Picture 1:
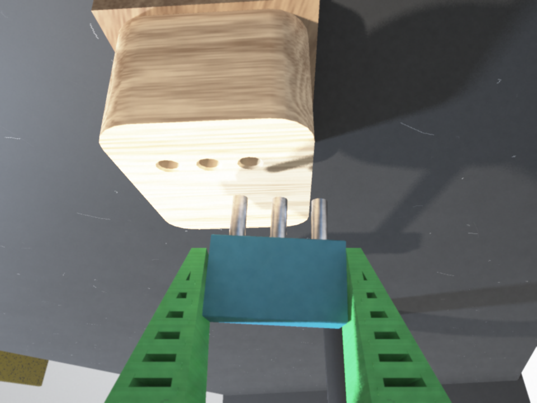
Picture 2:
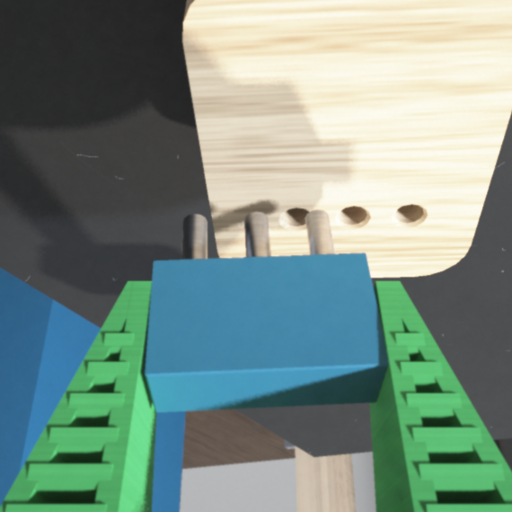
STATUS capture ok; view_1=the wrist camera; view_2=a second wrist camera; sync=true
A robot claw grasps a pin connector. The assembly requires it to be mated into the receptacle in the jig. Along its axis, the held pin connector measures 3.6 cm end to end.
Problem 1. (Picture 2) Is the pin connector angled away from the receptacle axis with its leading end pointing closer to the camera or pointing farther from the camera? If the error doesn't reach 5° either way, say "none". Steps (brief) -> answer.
If it were straight, the pin connector would be seen about 49° from end-on
It's seen about 49° from end-on
Its tail end leans 49 - 49 = 0°
Answer: none
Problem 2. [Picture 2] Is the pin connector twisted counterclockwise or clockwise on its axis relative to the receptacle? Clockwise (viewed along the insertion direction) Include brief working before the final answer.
Across its leading end, its midline runs from (184, 222) to (328, 217)
Matched to the receptacle, that would run from (184, 225) to (328, 214)
So it's rolled about 3° clockwise
Answer: Clockwise
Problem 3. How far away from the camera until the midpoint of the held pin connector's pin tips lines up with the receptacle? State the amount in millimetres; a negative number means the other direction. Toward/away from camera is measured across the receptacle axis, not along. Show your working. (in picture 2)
Picture 2: leading end at (256, 219), receptacle at (352, 217)
Picture 1: leading end at (279, 199), receptacle at (209, 164)
Let g be the gap along the axis, d the offset away from picture 2's camera, and s the offset to the right in picture 2
s ≈ -19.7 mm
In picture 2 it looks -1.9 mm out along the axis: 0.76 g + 0.65 d + 0.06 s = -1.9
In picture 1 it looks 9.0 mm out along the axis: 0.88 g - 0.45 d + 0.12 s = 9.0
Solving: g = 7.7 mm, d = -10.1 mm
Answer: +10.1
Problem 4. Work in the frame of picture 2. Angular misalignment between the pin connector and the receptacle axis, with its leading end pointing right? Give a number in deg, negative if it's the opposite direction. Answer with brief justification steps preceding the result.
Leading end at (256, 219)
30 mm back along its center line: (265, 356)
If it were straight, that would be at (254, 356)
The difference has a component of 10.5 px right
At about 6.05 px/mm, that's 10.5 / 6.05 = 1.7 mm
Its tail end leans asin(1.7 / 30) = 3° that way, so its leading end points left
Answer: -3
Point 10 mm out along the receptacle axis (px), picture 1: (207, 196)
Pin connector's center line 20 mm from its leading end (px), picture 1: (277, 264)
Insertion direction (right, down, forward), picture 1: [-0.01, -0.92, 0.39]
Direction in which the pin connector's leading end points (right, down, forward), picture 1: [0.05, -0.92, 0.39]
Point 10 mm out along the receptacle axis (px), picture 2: (357, 254)
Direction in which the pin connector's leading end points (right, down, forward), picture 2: [-0.05, -0.74, 0.67]
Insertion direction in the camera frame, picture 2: [0.01, -0.74, 0.67]
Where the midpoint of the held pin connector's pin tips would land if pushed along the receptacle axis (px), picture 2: (256, 191)
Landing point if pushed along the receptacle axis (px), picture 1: (279, 176)
